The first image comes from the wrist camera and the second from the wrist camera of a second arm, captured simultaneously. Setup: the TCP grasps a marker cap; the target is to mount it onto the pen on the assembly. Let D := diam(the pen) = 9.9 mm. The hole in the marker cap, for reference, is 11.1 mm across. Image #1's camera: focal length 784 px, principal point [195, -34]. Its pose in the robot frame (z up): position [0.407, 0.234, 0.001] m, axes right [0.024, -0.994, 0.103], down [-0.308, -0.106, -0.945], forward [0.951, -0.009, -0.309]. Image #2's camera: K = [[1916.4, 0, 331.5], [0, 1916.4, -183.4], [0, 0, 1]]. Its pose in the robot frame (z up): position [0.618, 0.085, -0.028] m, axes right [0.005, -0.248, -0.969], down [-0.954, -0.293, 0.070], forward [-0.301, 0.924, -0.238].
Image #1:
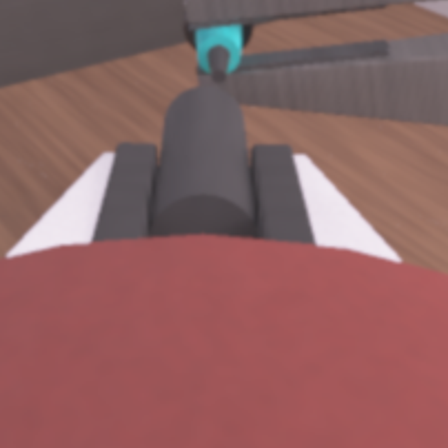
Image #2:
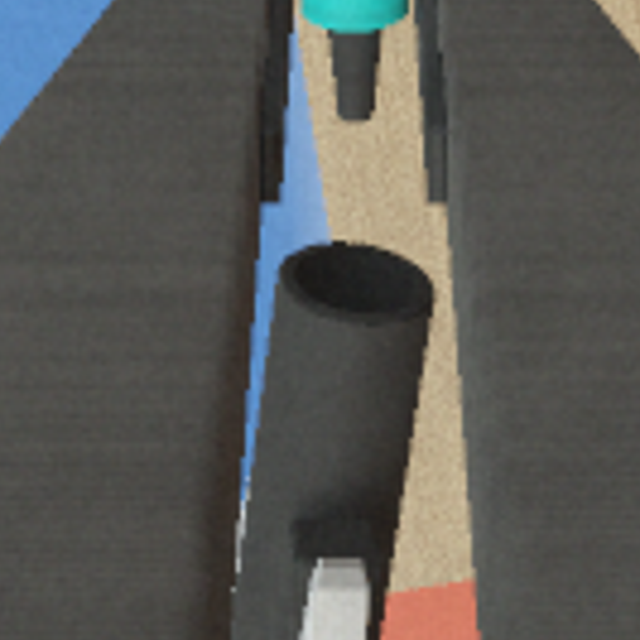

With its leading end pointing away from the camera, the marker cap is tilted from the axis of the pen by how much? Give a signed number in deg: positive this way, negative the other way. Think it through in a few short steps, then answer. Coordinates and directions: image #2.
Leading end at [356, 279]
20 mm back along its center line: [327, 476]
If it were straight, that would be at [358, 473]
The difference has a component of 4.6 px toward the camera
At about 6.99 px/mm, that's 4.6 / 6.99 = 0.7 mm
Its rear end leans asin(0.7 / 20) = 2° that way, so its leading end points away from the camera
Final answer: +2

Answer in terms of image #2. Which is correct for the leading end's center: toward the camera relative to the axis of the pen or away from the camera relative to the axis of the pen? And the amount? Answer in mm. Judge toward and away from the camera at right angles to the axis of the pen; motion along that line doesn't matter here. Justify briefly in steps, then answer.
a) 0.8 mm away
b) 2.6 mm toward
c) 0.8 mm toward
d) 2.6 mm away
Image #2: leading end at [356, 279], pen at [355, 115]
Image #1: leading end at [204, 123], pen at [218, 76]
Let g be the gap along the axis, d the offset away from image #2's camera, and s the offset to the right in image #2
s ≈ -0.1 mm
In image #2 it looks 14.2 mm out along the axis: 0.89 g - 0.45 d = 14.2
In image #1 it looks -2.6 mm across the axis (right is positive): -0.99 d + 0.14 s = -2.6
Solving: g = 17.3 mm, d = 2.6 mm
Final answer: d

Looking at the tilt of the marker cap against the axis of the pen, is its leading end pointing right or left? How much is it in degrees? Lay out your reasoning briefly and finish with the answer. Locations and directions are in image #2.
Leading end at [356, 279]
20 mm back along its center line: [327, 476]
If it were straight, that would be at [358, 473]
The difference has a component of 30.8 px left
At about 11.06 px/mm, that's 30.8 / 11.06 = 2.8 mm
Its rear end leans asin(2.8 / 20) = 8° that way, so its leading end points right
Final answer: right, 8°
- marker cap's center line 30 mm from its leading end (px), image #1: [203, 207]
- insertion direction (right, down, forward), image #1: [0.03, -0.33, 0.95]
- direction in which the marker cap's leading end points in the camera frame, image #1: [0.01, -0.19, 0.98]
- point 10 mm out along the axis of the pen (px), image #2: [356, 221]
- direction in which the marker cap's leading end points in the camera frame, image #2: [0.13, -0.95, -0.27]
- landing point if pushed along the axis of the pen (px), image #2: [354, 101]
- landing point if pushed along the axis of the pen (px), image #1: [205, 78]
